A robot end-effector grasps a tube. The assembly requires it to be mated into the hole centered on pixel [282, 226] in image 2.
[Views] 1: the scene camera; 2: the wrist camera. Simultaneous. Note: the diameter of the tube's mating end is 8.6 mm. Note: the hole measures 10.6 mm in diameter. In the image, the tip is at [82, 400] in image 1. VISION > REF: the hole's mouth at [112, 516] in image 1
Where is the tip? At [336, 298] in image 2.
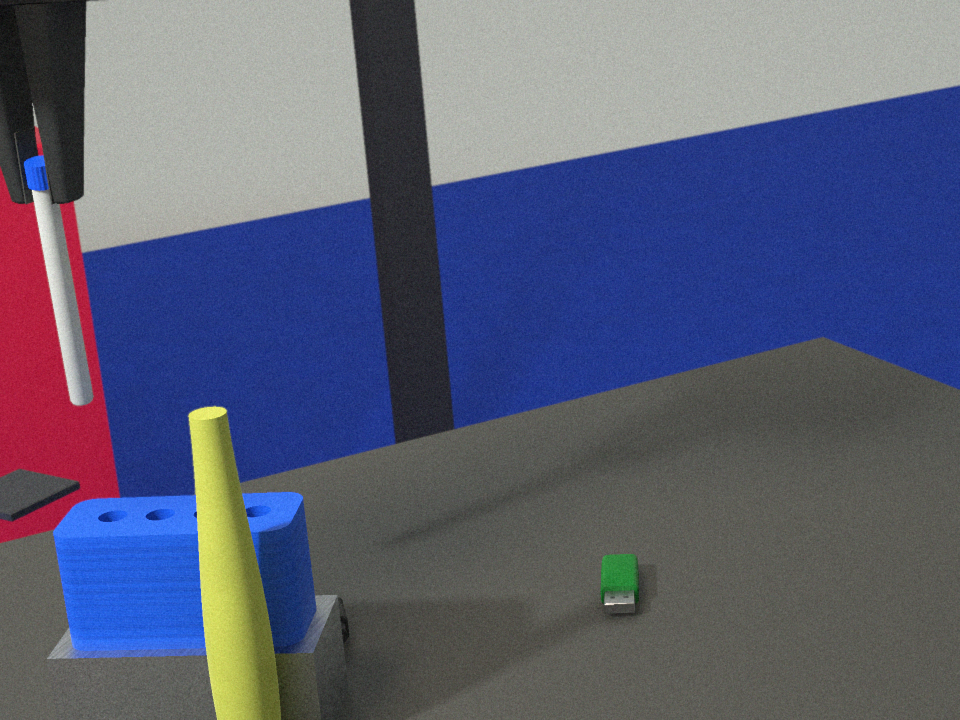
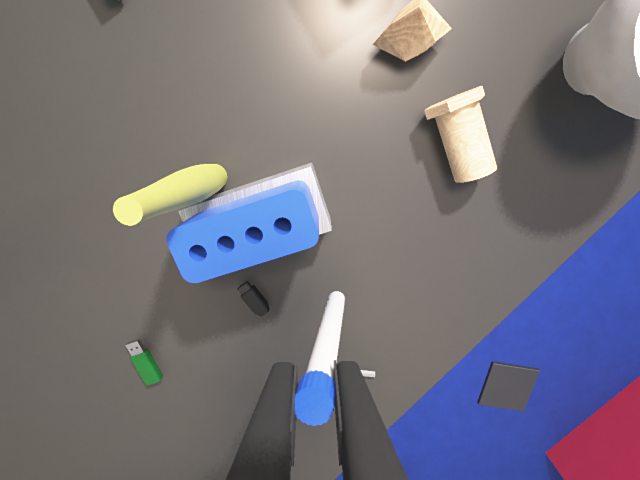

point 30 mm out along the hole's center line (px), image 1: [100, 438]
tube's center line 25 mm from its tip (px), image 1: [71, 342]
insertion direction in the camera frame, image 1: [0.08, 0.95, 0.31]
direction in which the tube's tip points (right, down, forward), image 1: [0.05, 0.87, 0.49]
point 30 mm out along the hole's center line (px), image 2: [276, 240]
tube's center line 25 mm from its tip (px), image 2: [333, 314]
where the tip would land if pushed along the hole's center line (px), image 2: [334, 276]
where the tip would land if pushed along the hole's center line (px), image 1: [94, 477]

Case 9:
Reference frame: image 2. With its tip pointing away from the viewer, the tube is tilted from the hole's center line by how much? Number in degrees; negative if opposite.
+8

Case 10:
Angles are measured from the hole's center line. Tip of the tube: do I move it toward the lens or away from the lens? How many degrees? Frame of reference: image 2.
Toward the lens, 8°

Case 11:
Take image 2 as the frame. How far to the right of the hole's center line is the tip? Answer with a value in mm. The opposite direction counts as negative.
+33.6

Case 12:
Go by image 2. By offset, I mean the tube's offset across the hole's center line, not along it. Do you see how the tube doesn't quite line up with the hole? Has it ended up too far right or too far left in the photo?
It's ended up too far right.

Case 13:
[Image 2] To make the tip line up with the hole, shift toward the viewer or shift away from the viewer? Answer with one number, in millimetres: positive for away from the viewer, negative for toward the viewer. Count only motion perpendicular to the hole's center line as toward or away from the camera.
-27.8

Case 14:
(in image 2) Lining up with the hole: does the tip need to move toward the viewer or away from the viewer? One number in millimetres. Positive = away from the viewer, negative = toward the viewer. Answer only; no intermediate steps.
-27.8

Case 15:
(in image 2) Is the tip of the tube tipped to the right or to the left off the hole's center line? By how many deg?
right, 7°

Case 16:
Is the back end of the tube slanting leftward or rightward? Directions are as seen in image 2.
It slants leftward.

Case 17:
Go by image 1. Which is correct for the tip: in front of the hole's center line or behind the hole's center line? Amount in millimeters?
behind, 43.4 mm

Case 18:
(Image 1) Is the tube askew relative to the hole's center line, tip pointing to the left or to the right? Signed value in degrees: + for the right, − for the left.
+1

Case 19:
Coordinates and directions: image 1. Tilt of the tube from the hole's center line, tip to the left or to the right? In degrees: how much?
right, 1°
